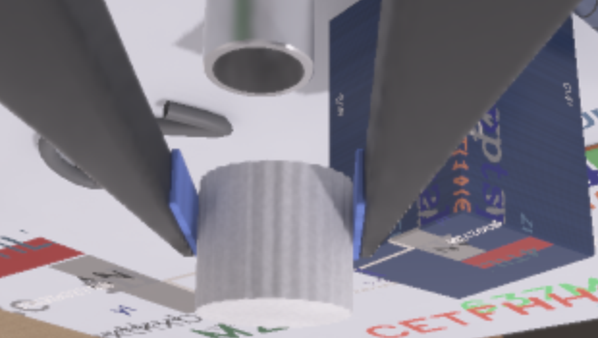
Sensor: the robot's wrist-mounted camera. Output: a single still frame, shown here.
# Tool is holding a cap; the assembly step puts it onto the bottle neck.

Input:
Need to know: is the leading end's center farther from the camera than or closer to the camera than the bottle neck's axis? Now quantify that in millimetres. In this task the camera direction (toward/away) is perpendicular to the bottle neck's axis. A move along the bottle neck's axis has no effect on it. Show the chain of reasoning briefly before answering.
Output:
Leading end at (276, 184), bottle neck at (258, 71)
Gap along the axis ≈ 22.9 mm
Pushed straight on, it lands at (278, 66)
Its miss has a component of 5.9 px closer to the camera
Scale that way ≈ 2.83 px/mm
Offset = 5.9 / 2.83 = 2.1 mm
So: closer, 2.1 mm

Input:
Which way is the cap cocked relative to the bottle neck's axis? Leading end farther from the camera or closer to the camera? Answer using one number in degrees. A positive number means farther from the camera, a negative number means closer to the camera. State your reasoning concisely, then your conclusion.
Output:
If it were straight, the cap would be seen about 66° from end-on
It's seen about 72° from end-on
Its back end leans 72 - 66 = 6° farther from the camera, so its leading end points closer to the camera
So: -6

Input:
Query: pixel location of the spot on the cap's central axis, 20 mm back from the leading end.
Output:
(274, 301)

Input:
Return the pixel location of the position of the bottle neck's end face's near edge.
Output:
(258, 42)

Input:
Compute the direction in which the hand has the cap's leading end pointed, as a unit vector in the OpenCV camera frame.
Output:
[0.01, -0.97, 0.26]

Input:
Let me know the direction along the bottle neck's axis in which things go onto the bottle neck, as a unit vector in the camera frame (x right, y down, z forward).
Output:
[0.00, -0.93, 0.36]

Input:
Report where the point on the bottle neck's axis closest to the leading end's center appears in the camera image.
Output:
(255, 189)

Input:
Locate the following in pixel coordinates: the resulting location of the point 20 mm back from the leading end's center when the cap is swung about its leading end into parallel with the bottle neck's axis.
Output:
(274, 297)

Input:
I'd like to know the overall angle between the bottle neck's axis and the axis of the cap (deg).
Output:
6 degrees
